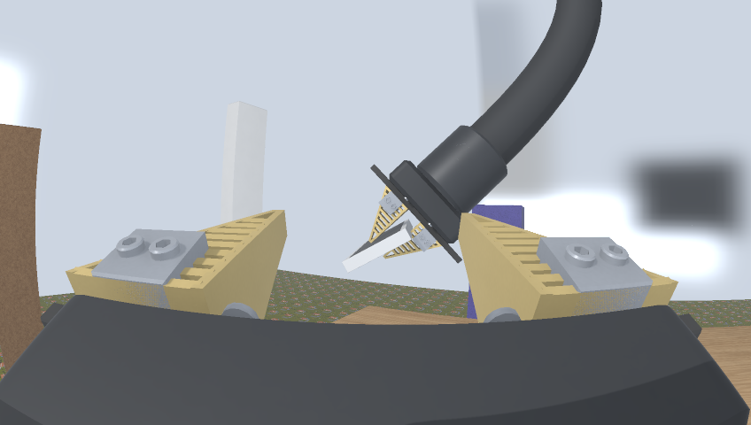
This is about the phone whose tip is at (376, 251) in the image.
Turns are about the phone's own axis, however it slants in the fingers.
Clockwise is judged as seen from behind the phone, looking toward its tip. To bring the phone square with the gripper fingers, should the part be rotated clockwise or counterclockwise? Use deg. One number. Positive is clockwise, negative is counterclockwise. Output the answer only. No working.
14
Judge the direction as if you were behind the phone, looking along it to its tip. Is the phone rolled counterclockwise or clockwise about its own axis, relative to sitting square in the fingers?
counterclockwise
